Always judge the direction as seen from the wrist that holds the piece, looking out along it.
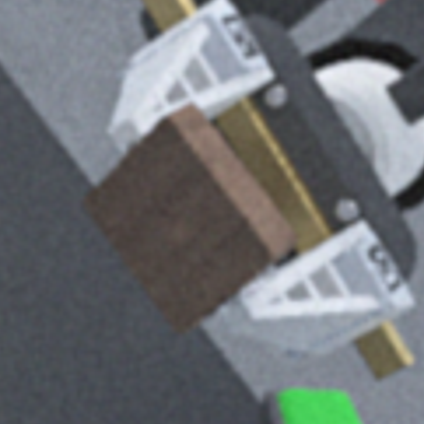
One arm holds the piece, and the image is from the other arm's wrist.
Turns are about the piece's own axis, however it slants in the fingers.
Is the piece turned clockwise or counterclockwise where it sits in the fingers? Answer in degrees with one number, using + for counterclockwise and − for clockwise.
-8
